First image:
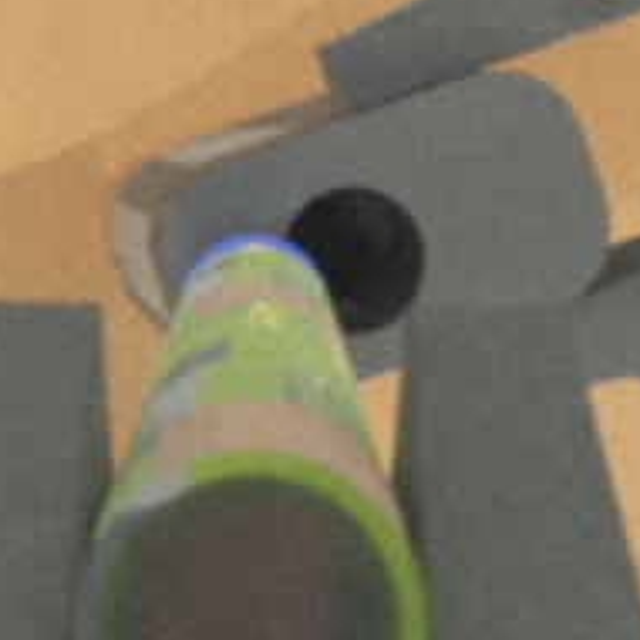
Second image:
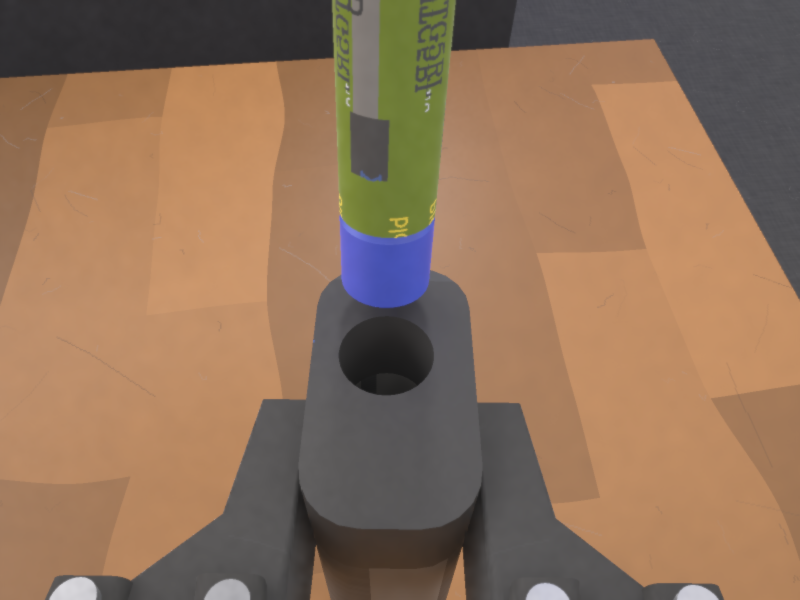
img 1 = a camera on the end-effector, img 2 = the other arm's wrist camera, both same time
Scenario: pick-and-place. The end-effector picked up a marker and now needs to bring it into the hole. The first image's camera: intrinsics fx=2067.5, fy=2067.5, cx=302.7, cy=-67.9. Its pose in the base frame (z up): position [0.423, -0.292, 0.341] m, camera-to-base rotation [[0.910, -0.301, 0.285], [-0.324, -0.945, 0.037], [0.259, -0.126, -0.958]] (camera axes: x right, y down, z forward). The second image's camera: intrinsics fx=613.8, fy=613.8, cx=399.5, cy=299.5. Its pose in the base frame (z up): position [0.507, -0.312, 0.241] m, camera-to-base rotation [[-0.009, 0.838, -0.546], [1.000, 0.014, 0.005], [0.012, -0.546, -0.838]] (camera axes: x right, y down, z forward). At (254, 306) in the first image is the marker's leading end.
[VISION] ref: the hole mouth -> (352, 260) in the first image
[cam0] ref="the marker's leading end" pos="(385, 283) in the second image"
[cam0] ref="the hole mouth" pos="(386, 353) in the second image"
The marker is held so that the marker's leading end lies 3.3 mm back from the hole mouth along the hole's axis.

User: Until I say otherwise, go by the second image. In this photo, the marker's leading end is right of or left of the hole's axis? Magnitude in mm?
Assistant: 0 mm
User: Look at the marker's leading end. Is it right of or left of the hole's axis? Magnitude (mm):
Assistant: 0 mm
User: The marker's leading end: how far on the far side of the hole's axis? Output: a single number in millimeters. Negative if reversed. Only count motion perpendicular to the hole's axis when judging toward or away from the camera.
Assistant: 10
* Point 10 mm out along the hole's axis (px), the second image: (386, 307)
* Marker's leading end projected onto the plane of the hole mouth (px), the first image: (249, 303)
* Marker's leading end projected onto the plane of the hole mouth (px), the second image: (385, 298)
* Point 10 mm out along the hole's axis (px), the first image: (375, 267)
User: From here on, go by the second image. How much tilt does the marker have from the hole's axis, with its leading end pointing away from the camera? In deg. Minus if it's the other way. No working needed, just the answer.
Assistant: -8
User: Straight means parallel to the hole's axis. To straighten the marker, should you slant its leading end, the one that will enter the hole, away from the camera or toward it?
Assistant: away
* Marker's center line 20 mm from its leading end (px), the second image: (389, 154)
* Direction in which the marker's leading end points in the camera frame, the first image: [-0.02, 0.07, 1.00]
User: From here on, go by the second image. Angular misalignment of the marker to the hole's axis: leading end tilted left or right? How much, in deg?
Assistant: 1° left
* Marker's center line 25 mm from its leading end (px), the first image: (253, 344)
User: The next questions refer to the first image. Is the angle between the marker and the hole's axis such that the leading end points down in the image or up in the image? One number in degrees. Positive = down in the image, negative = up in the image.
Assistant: -2
